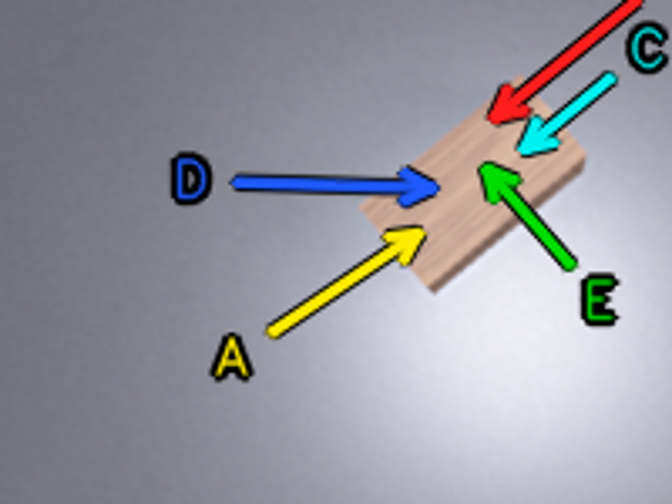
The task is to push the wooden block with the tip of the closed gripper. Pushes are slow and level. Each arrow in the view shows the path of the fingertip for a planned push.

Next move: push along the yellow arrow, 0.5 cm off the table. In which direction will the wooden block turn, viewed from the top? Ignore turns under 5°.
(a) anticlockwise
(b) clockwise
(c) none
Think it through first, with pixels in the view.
The push goes from (272, 331) to (418, 233).
In the view, it goes mostly right.
The center of mass is at (475, 188). Projected to the push's height, it's at (477, 193).
The push's line passes through the center of mass.
Pushing right, through the center of mass, slides it with almost no turn.
Answer: c
